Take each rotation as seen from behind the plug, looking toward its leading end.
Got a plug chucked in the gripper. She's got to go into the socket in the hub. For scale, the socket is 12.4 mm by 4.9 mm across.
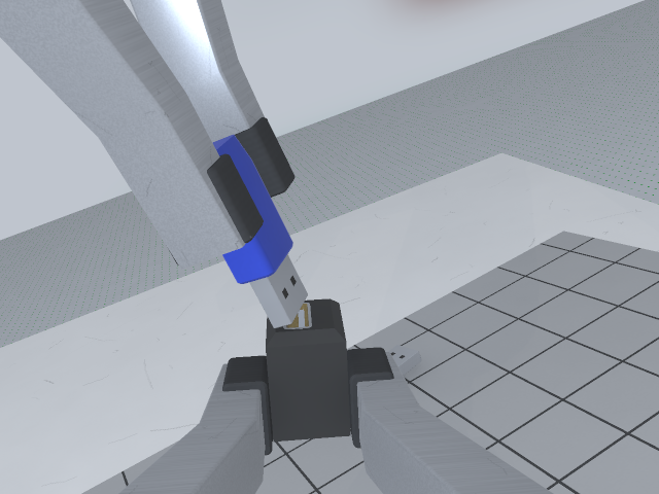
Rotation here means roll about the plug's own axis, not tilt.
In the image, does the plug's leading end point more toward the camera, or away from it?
away
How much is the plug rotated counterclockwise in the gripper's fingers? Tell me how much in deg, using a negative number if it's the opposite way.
-4
